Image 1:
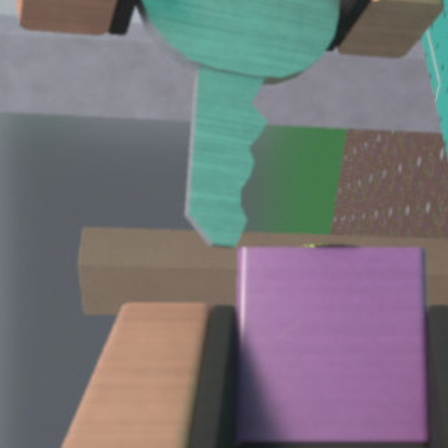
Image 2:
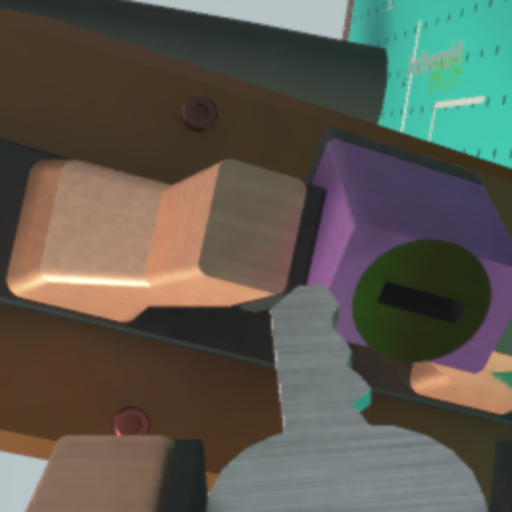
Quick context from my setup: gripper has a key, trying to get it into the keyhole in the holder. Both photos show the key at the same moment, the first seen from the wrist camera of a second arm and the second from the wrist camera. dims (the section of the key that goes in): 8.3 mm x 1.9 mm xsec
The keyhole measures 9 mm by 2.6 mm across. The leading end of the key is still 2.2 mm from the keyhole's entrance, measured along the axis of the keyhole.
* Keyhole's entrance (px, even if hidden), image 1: (331, 268)
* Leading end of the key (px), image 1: (222, 246)
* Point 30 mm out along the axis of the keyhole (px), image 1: (331, 26)
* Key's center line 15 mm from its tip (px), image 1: (231, 110)
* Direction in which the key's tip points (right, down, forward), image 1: [-0.06, 0.99, -0.09]
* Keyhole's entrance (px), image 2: (422, 302)
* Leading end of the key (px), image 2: (311, 292)
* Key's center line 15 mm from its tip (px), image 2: (328, 405)
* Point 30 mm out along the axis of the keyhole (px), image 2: (490, 490)
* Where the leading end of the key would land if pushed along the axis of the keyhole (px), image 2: (309, 281)
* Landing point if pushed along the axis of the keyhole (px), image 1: (221, 265)
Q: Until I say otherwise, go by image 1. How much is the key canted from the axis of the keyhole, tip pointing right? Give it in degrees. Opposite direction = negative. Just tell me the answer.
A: -3
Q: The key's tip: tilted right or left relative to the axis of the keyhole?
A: Left
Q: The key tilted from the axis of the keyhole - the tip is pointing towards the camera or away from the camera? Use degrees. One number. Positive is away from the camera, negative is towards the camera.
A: +11
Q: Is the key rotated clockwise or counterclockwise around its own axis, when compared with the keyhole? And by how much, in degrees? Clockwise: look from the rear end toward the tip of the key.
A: 21° counterclockwise
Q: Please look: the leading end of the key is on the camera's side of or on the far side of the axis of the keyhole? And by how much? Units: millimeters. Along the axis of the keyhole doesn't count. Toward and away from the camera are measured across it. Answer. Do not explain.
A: 0.3 mm to the camera's side
